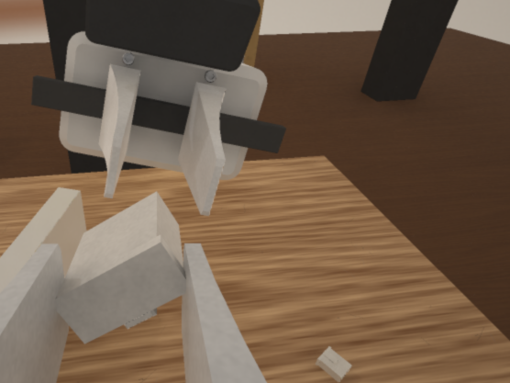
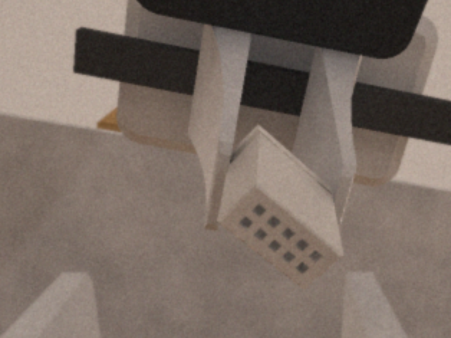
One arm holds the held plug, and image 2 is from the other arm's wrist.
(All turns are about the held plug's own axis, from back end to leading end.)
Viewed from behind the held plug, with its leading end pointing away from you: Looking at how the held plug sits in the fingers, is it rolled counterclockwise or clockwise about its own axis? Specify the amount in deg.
Counterclockwise, 31°
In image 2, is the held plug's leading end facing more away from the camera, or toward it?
Toward
